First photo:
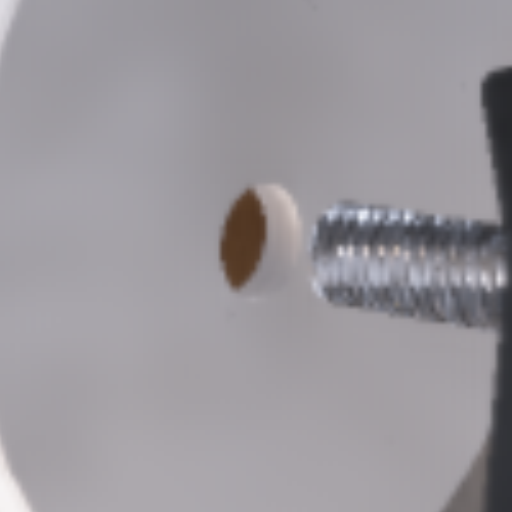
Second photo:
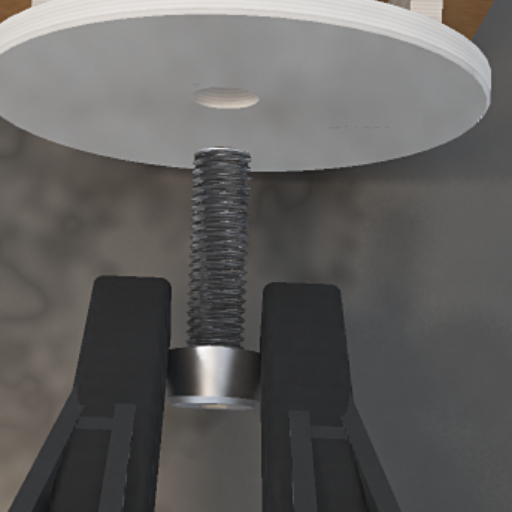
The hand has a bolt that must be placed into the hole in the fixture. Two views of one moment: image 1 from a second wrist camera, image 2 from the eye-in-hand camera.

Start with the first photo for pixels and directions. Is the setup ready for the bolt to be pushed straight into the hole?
Yes. It's lined up and straight, so push it straight in.
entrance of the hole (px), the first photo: (261, 242)
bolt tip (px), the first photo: (338, 252)
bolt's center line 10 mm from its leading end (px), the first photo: (481, 275)
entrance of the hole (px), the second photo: (224, 98)
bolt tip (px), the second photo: (222, 153)
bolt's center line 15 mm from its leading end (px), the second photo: (216, 301)
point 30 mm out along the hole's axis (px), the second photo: (212, 394)
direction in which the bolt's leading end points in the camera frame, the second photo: [0.04, -0.99, 0.09]
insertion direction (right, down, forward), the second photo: [0.04, -0.99, 0.09]
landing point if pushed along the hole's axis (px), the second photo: (224, 98)
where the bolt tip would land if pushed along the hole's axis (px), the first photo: (263, 240)
